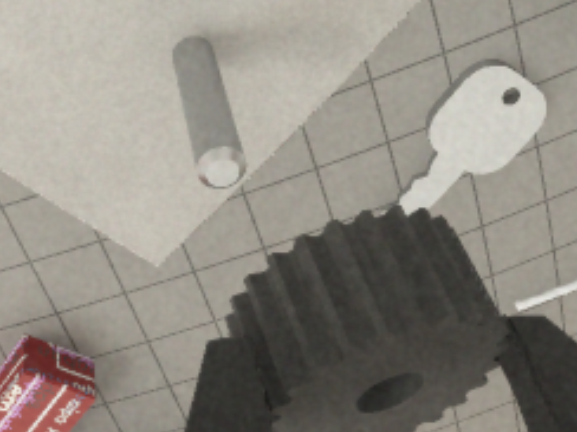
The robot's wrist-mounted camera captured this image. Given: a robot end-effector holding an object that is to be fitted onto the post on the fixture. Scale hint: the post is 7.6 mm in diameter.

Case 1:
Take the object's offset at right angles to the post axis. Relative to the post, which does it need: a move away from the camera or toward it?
away

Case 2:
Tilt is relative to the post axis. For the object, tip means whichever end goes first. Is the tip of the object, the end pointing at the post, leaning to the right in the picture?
No

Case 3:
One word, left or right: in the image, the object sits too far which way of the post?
right

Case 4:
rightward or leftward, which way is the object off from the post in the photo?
rightward

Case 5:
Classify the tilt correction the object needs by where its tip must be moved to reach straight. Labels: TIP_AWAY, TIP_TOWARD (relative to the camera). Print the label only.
TIP_AWAY

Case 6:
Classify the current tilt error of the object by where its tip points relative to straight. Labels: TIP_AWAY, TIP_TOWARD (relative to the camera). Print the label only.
TIP_TOWARD
